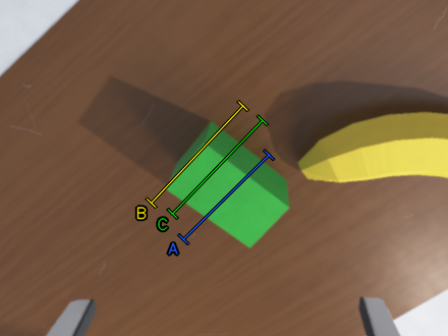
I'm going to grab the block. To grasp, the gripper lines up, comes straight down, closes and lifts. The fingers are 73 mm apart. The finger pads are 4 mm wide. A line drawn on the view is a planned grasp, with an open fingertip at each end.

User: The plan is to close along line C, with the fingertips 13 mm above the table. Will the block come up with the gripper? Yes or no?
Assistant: Yes
